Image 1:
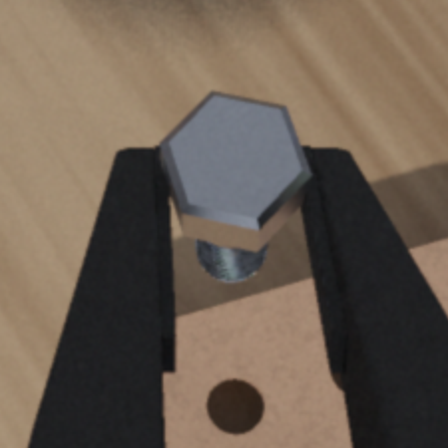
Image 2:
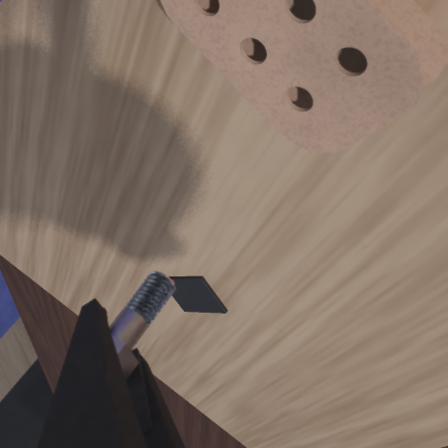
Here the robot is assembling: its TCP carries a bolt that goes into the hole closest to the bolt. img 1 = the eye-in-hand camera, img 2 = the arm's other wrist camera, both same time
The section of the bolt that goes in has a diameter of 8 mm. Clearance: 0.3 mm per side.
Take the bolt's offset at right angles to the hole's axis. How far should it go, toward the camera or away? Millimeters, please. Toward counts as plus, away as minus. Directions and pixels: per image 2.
+3.7 mm
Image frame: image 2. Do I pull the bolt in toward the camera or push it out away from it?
Pull it in toward the camera, 3.7 mm.
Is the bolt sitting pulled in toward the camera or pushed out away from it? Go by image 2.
Pushed out away from the camera, 3.7 mm.
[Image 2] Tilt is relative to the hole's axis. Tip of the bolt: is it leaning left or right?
Left.
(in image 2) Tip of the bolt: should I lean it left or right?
Right.
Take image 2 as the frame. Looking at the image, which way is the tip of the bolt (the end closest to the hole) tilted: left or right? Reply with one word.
left
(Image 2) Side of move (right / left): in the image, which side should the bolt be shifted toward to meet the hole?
Left
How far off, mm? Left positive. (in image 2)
-2.6 mm
